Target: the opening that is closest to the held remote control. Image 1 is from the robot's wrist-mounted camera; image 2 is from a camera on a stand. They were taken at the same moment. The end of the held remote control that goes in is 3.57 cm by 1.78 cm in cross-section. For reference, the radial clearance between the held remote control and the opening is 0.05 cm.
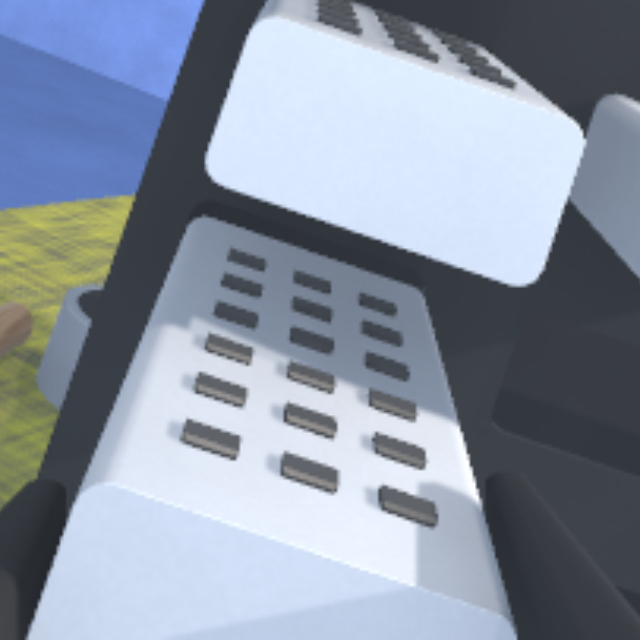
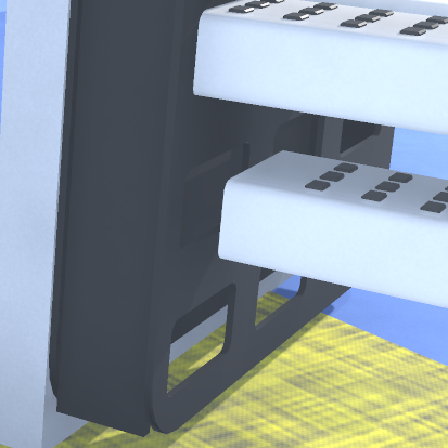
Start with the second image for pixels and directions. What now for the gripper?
It's lined up and straight, so push it straight in.
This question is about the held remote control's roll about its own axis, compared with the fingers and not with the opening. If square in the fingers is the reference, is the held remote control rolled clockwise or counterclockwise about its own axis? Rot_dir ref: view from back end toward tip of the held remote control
Clockwise
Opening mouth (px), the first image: [293, 294]
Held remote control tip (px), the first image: [291, 311]
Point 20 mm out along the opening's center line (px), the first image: [290, 336]
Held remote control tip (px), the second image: [252, 202]
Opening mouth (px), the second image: [216, 195]
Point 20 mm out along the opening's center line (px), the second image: [301, 212]
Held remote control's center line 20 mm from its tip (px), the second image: [340, 220]
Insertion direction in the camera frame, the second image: [-0.83, -0.19, 0.52]
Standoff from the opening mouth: 8.7 mm
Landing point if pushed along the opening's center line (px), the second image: [216, 195]
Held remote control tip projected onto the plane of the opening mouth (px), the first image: [292, 294]
